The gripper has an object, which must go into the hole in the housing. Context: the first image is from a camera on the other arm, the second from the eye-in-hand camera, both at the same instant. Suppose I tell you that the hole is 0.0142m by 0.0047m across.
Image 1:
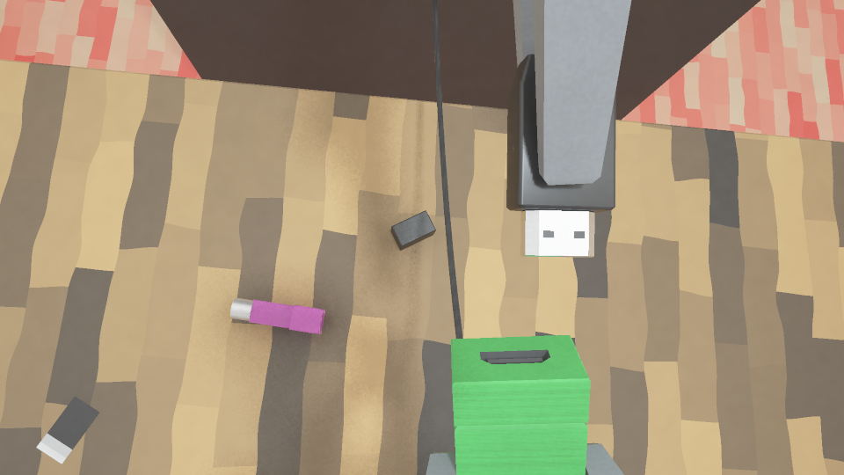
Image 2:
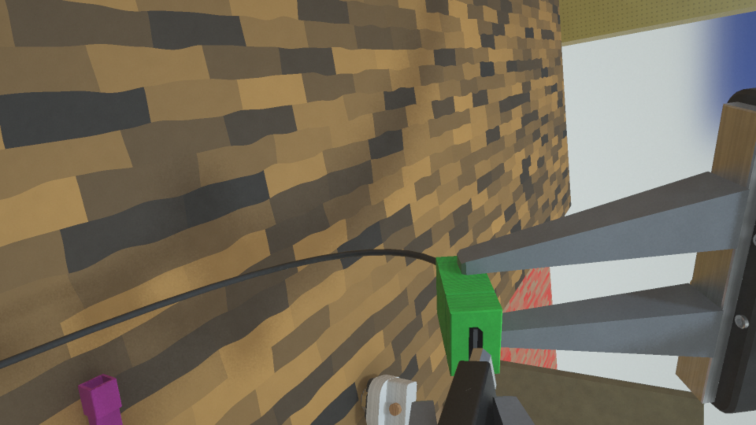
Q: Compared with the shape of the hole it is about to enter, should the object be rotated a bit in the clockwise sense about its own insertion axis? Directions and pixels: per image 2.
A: Yes

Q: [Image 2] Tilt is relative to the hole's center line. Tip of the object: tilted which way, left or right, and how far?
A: 20° to the right

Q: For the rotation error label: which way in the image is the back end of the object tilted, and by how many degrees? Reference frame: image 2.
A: Left, 20°

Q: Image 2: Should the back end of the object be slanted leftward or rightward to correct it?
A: It should be slanted rightward.

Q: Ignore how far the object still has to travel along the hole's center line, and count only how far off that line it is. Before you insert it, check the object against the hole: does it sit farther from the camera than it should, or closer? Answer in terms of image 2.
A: Closer

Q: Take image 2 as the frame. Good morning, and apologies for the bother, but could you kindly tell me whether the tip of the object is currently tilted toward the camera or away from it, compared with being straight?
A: Away
